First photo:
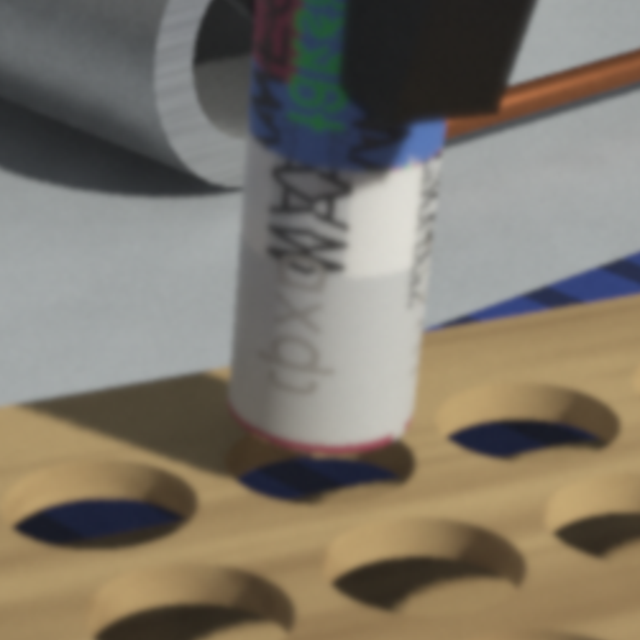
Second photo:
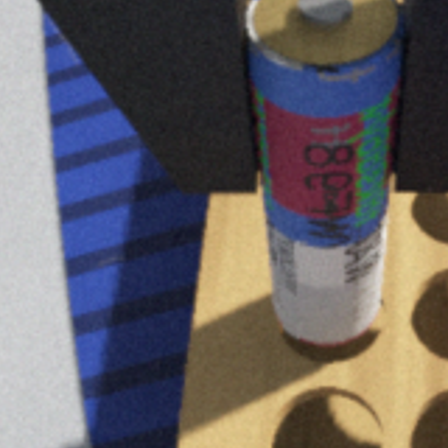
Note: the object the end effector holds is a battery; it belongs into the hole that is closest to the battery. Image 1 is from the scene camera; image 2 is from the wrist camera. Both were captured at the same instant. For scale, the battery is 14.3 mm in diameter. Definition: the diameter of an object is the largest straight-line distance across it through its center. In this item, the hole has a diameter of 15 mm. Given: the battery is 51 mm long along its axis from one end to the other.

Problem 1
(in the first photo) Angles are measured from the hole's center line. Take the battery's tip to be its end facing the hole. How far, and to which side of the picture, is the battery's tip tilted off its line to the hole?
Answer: 4.2° to the left

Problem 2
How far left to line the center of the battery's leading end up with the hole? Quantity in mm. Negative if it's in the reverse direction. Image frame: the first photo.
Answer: 0

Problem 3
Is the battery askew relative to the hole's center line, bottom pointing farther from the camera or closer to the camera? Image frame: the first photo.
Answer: farther

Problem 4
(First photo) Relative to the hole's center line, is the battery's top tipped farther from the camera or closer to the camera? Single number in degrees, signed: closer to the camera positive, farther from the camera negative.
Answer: 3.3

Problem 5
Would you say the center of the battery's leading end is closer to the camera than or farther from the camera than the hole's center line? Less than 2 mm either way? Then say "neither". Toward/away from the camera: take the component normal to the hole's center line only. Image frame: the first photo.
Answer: neither

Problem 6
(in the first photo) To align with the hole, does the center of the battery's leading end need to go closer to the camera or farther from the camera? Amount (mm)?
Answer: 0 mm

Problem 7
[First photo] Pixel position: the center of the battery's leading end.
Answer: (319, 411)

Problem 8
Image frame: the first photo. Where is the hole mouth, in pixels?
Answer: (320, 461)

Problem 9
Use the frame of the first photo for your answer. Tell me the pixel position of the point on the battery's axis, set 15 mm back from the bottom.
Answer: (336, 234)

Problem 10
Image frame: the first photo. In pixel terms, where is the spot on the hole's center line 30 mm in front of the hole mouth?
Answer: (324, 89)

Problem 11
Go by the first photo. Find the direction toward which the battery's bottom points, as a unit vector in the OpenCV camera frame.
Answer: [-0.09, 0.83, 0.56]

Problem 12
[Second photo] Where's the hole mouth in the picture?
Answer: (331, 314)

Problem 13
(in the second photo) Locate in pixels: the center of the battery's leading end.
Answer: (326, 300)

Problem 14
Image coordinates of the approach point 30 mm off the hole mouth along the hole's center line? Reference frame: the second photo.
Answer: (308, 188)

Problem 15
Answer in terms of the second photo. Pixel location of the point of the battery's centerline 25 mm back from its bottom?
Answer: (325, 185)

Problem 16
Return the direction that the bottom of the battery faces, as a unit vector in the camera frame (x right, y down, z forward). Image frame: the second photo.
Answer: [0.01, 0.55, 0.83]

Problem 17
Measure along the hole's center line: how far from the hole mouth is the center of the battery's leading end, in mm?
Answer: 4 mm

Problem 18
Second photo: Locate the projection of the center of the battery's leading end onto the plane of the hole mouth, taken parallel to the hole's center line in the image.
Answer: (329, 314)

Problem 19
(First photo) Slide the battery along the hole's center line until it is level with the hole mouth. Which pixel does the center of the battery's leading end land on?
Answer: (319, 460)
